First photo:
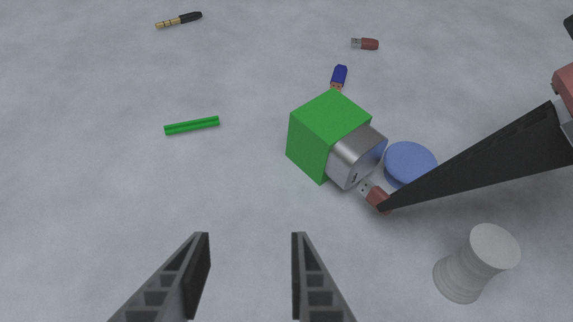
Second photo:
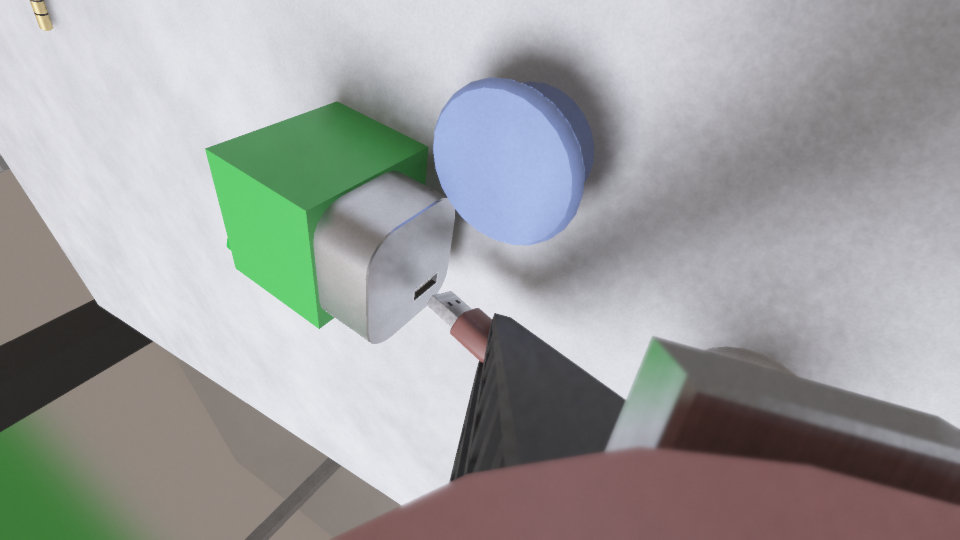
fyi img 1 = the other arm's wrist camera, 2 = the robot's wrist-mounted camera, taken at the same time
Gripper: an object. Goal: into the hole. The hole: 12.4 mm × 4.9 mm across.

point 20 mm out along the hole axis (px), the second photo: [472, 315]
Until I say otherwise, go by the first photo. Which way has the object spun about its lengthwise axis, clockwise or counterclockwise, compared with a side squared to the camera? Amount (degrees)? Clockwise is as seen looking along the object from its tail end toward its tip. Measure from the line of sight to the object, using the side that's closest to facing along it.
Unclear from this view: somewhere between 19 degrees counterclockwise and 49 degrees counterclockwise. I'd look again from closer, or from another side.
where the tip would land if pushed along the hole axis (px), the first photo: [354, 177]
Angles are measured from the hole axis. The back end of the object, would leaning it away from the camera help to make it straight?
Yes
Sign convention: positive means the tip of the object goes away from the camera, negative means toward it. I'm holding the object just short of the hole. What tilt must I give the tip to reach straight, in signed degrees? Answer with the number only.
-9
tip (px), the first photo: [360, 182]
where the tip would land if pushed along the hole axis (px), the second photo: [424, 288]
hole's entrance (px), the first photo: [354, 178]
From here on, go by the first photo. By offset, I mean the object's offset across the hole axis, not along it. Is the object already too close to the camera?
Yes
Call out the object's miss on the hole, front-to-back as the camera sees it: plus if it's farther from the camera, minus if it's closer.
-0.8 mm
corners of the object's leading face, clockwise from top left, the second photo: [432, 294], [451, 290], [444, 300], [426, 305]
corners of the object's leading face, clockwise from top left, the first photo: [362, 176], [366, 176], [359, 188], [355, 188]
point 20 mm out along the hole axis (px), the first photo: [373, 194]
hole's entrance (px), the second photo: [425, 286]
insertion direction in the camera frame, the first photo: [-0.67, -0.61, 0.42]
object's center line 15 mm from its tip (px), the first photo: [374, 195]
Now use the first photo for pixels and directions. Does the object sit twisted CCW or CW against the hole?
It sits twisted 28° CW.
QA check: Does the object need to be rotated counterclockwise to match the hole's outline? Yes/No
Yes
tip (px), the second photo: [439, 297]
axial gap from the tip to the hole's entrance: 6.6 mm
